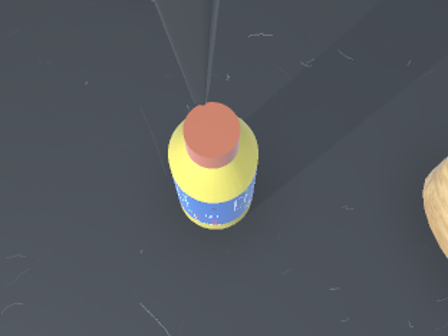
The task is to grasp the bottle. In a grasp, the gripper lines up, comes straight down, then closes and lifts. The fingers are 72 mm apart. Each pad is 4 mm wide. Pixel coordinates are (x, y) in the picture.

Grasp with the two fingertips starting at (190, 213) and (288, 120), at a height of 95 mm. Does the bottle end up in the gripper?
No.
